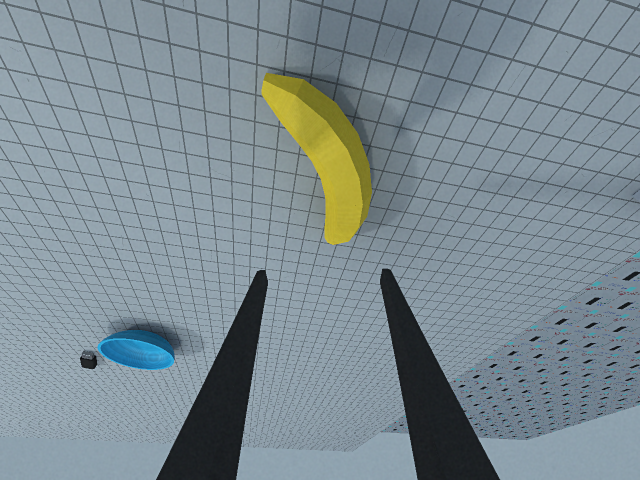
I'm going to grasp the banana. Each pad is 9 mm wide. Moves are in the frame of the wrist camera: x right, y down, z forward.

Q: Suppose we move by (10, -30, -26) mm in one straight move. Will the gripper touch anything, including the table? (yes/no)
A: no

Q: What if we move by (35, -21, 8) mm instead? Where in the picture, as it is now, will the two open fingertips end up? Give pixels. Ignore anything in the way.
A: (347, 227) and (454, 225)

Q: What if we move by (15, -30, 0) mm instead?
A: (302, 205) and (417, 203)

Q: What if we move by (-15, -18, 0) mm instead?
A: (230, 234) and (344, 232)

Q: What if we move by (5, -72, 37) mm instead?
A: (288, 139) and (373, 137)

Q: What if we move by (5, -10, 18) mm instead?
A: (284, 251) and (382, 250)

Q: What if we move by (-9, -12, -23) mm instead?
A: (224, 250) and (369, 248)

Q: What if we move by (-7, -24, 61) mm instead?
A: (275, 225) and (348, 224)

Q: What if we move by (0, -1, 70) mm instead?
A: (287, 260) and (356, 260)
